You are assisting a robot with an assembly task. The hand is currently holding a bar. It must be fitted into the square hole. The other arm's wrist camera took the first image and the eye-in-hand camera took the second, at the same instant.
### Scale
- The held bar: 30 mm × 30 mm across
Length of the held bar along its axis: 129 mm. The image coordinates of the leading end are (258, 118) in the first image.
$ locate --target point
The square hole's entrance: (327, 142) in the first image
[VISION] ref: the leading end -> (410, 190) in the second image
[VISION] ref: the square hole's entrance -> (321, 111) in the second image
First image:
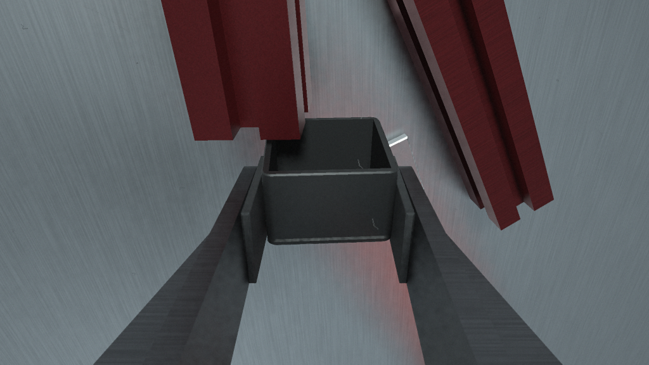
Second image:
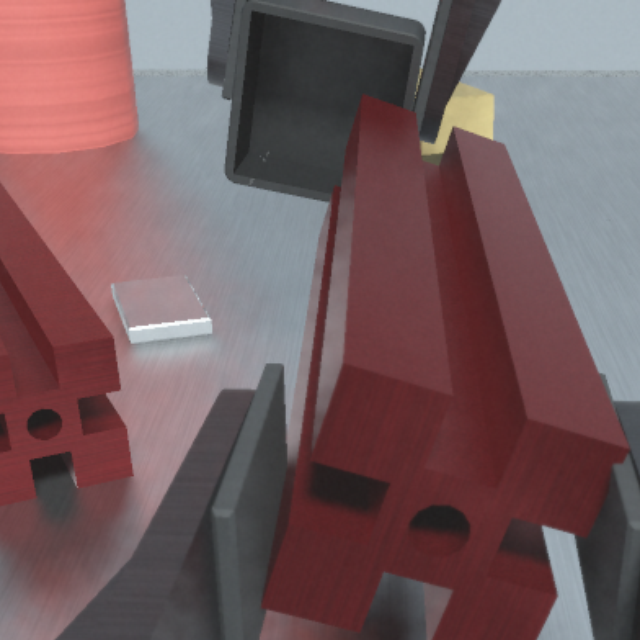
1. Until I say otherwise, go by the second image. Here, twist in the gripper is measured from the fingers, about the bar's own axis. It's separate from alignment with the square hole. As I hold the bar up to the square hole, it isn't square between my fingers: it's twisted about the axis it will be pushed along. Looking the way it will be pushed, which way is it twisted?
Clockwise
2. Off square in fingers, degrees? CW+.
+18°
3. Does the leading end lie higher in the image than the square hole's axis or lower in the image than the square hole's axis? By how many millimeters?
lower, 15.0 mm
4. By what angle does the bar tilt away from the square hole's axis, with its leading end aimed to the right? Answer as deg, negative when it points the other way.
-3
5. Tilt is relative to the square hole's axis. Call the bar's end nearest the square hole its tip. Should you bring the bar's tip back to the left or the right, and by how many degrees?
The right, 3°
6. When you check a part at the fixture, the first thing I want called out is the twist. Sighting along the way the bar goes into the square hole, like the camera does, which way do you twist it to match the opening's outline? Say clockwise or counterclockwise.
counterclockwise
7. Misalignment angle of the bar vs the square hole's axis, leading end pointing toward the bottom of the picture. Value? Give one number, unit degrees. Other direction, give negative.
-1
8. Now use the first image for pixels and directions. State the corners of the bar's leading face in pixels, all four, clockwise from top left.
(224, 101), (312, 99), (300, 139), (194, 140)
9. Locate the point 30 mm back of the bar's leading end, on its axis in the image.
(243, 15)
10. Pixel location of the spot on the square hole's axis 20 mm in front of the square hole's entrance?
(327, 74)
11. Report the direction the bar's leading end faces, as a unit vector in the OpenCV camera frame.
[0.05, 0.85, 0.53]
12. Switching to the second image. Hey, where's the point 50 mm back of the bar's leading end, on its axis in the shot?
(417, 273)
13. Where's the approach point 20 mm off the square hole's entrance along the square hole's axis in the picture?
(310, 132)
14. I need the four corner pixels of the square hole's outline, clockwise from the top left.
(251, 10), (414, 45), (385, 205), (233, 174)
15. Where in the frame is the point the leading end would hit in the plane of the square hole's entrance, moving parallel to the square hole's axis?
(410, 186)
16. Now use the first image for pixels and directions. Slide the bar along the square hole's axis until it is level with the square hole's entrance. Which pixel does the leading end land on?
(259, 127)
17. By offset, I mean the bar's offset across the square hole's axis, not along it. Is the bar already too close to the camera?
No
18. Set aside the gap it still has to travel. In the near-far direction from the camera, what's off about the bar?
It's too far from the camera.
